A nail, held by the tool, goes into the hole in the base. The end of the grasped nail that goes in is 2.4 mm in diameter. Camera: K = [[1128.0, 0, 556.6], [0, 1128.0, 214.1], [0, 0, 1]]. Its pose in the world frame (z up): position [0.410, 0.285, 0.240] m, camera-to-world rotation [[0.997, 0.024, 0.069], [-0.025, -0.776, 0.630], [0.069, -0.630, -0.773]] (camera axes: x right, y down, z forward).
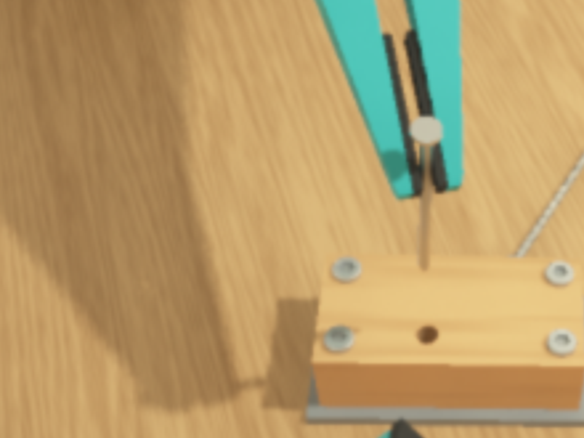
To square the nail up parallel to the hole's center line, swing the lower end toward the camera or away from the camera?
toward
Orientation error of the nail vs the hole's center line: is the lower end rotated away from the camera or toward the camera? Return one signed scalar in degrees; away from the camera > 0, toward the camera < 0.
+10
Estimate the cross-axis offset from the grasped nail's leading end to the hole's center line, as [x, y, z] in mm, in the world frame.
[0.0, 1.0, 0.0]
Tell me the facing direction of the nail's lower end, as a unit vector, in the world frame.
[-0.04, 0.17, -0.98]
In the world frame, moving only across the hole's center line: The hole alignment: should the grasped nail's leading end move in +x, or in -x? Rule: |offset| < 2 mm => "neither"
neither
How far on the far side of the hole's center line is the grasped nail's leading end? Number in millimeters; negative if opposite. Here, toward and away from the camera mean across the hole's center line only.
-1.0
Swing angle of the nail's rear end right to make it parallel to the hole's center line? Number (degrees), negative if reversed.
-1
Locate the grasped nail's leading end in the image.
[424, 272]
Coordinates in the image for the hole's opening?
[426, 334]
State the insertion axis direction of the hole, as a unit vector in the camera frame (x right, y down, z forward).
[-0.07, 0.63, 0.77]
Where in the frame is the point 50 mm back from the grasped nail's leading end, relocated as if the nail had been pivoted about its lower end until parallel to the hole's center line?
[418, 102]
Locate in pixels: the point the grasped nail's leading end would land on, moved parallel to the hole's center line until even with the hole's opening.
[426, 338]
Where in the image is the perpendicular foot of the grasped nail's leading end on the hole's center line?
[424, 268]
